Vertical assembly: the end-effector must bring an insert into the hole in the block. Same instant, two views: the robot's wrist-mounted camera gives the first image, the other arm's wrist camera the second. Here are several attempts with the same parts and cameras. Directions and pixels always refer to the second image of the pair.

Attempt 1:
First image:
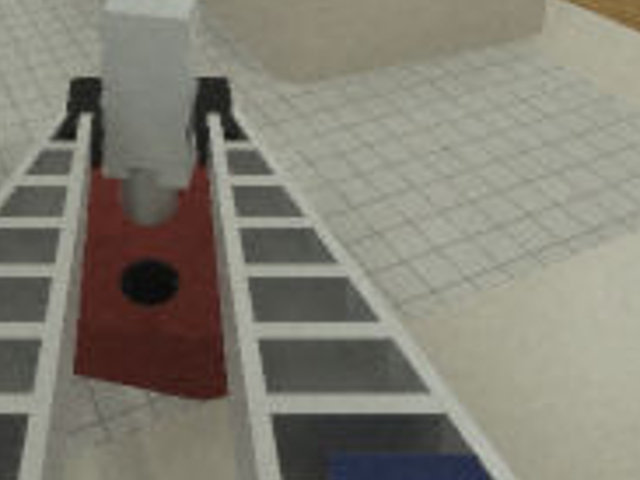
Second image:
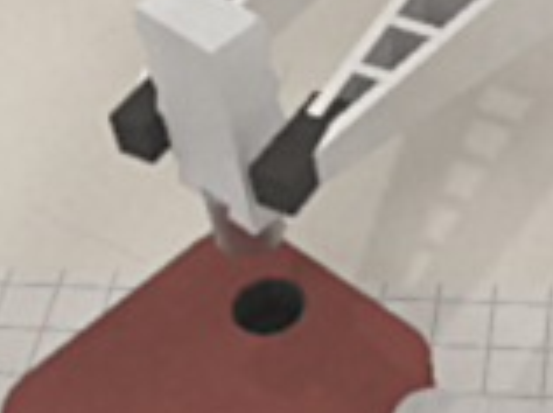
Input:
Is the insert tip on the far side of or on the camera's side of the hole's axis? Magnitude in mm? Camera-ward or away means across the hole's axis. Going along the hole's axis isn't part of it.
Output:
0 mm

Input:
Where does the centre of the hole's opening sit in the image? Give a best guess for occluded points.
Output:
(268, 305)

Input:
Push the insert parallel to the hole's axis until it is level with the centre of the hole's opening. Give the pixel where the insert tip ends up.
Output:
(268, 305)

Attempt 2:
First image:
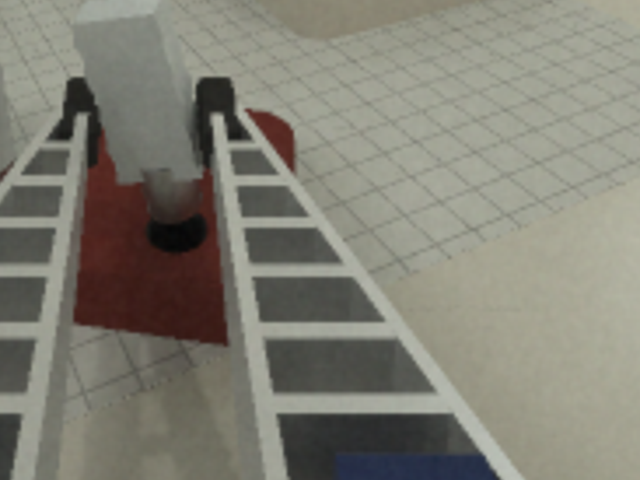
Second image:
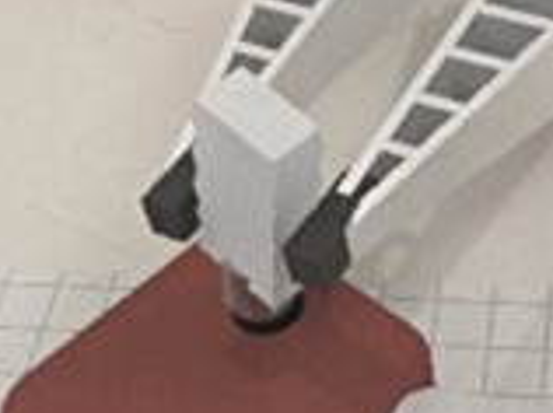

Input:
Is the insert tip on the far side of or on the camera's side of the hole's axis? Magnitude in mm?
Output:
1 mm to the camera's side

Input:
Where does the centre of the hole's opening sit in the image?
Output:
(268, 305)

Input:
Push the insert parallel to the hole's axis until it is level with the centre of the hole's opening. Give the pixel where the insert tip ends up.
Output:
(263, 311)

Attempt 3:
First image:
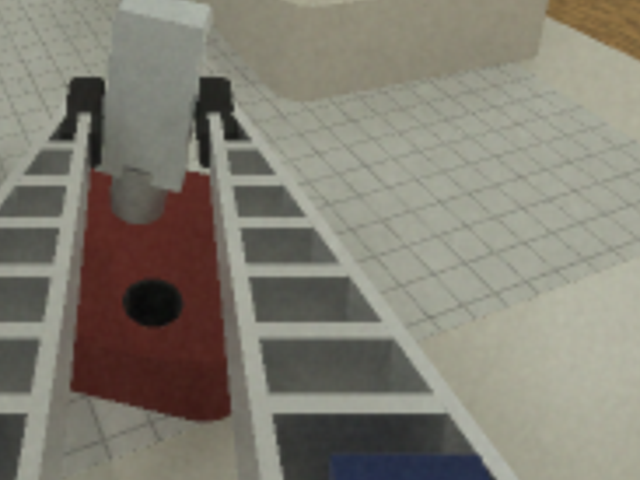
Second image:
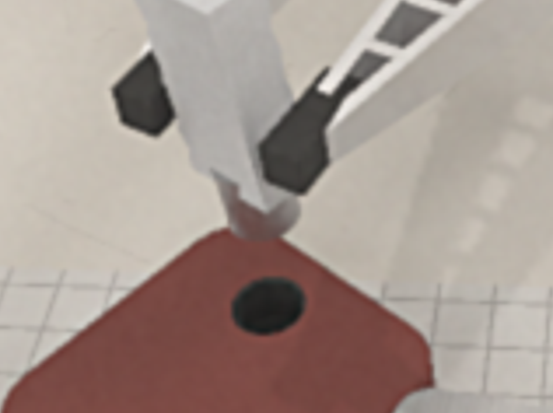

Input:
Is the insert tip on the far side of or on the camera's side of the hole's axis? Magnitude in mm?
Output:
3 mm to the camera's side

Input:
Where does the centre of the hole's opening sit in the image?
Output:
(268, 305)

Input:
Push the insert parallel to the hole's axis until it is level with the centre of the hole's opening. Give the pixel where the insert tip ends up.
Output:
(288, 315)

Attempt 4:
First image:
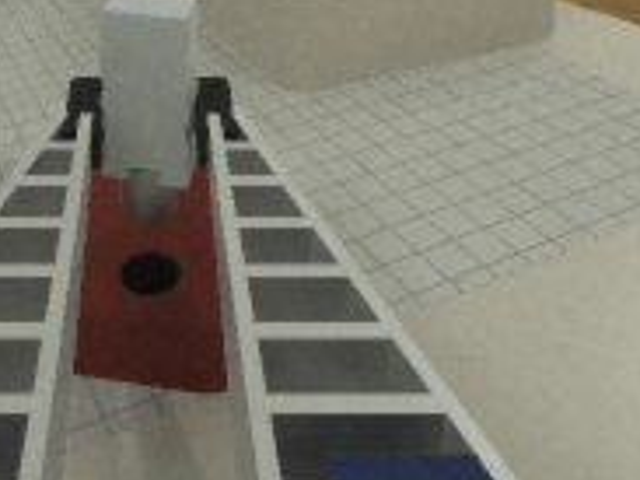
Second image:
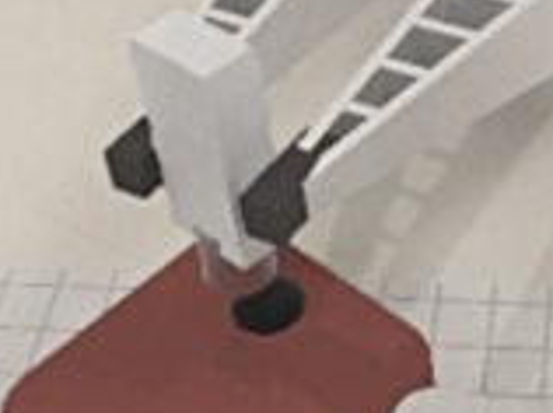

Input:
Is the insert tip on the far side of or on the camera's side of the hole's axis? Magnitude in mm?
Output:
3 mm to the camera's side

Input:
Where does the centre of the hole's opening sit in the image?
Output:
(268, 305)

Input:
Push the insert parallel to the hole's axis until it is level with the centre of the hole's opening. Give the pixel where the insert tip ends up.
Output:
(253, 320)

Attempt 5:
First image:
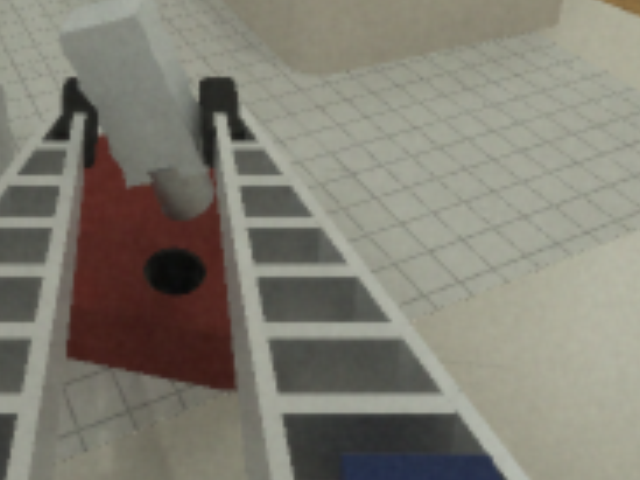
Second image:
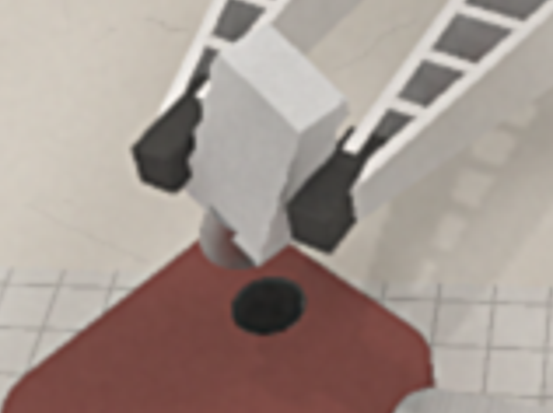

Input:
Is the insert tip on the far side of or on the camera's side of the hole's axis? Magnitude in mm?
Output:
1 mm to the far side

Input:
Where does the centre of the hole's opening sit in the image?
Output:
(268, 305)

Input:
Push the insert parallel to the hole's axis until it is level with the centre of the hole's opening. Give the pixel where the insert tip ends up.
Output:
(251, 304)
